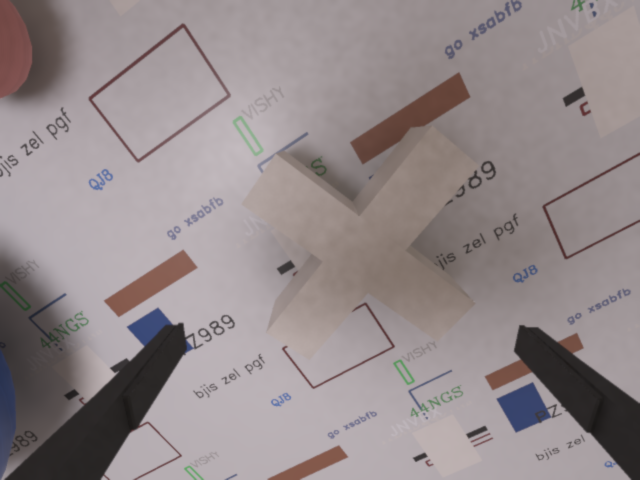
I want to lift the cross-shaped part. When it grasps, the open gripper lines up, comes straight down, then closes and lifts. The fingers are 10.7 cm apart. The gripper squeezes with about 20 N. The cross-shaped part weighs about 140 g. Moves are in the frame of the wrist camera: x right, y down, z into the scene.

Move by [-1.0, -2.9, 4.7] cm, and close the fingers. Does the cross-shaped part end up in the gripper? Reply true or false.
true

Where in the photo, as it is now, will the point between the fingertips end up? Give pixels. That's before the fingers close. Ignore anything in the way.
[320, 245]

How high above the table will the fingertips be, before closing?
1.9 cm
